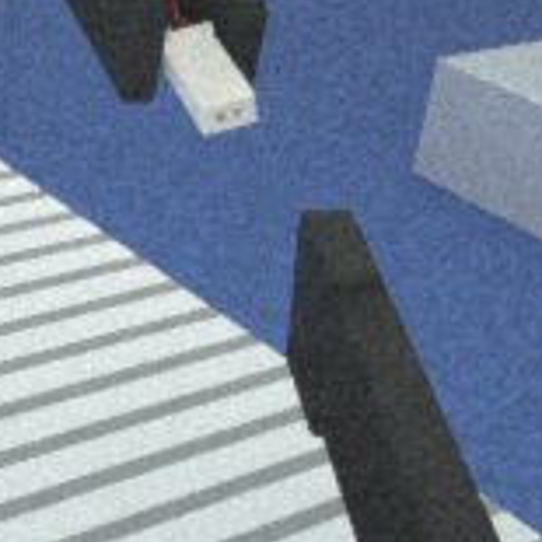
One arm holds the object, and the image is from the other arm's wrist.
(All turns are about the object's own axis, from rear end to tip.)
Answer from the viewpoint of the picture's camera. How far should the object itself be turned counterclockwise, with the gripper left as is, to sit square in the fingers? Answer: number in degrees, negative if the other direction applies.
-18
